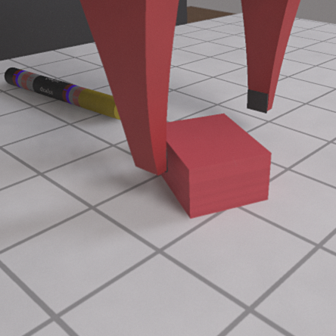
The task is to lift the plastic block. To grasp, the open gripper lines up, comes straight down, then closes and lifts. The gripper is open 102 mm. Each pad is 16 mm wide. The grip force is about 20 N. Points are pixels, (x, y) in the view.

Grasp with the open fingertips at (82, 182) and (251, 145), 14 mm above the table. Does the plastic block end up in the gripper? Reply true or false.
true
